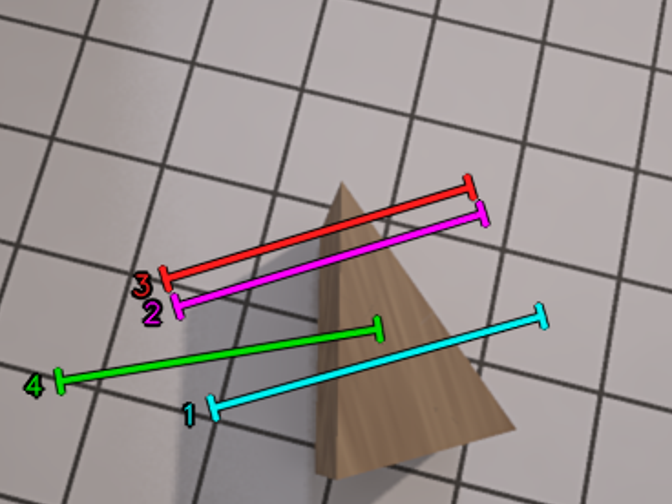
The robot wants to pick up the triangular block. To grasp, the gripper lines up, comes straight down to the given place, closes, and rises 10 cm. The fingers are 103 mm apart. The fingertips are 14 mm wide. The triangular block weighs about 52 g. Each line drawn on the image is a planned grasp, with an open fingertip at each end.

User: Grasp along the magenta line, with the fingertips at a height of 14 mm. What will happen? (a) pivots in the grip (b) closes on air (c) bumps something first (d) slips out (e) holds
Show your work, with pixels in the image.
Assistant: Open fingertips: [177, 306] and [482, 213]
Way in: clear.
The fingers overlap it by 30 mm from their tips.
Width at the pads: 12 mm
Once gripped, the pads press on it about 20° from head-on.
Weight: about 52 g
Center of mass: [379, 368], 38 mm horizontally from the middle of where it's gripped
The pads can hold that.
Answer: e
